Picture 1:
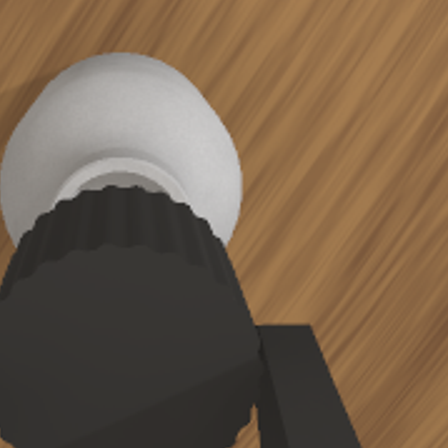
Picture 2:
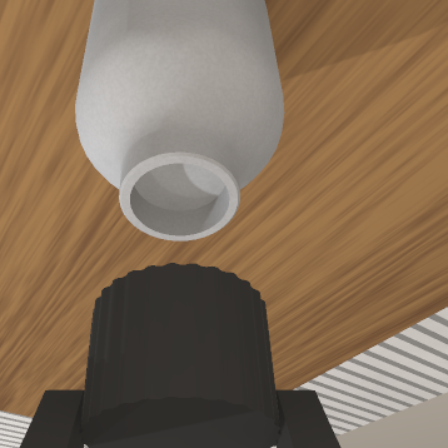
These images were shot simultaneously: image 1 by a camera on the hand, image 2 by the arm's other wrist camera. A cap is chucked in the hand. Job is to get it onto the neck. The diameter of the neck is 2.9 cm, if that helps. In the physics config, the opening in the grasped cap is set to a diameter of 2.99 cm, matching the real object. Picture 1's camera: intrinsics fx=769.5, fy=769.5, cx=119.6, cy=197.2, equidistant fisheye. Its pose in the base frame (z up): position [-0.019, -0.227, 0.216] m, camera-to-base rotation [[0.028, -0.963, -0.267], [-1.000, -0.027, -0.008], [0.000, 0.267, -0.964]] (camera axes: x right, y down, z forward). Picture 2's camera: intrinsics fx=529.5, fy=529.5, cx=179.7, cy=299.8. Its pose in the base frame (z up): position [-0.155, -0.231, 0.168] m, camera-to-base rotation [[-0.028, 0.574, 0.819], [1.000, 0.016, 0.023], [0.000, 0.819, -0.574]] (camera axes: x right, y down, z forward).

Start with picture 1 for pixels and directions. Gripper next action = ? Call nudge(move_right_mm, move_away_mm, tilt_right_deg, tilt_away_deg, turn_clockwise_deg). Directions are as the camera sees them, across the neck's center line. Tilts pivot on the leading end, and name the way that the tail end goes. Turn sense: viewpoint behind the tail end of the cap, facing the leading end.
nudge(0.1, 0.3, 0, 0, 0)
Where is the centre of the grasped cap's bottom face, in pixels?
(120,296)
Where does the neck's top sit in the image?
(120,231)
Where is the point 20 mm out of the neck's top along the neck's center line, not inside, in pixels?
(120,268)
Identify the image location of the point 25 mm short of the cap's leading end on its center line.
(120,376)
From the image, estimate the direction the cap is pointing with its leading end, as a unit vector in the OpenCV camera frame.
[0.00, -0.27, 0.96]
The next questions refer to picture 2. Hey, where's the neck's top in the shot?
(179,202)
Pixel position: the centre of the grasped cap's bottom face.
(179,317)
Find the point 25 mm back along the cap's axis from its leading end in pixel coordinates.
(180,435)
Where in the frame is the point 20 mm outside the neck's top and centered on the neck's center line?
(179,267)
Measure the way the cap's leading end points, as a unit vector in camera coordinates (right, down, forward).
[0.00, -0.81, 0.58]
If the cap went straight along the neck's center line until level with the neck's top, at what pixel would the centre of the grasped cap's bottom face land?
(179,203)
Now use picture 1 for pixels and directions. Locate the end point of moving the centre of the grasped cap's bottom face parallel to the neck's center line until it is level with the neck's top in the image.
(120,230)
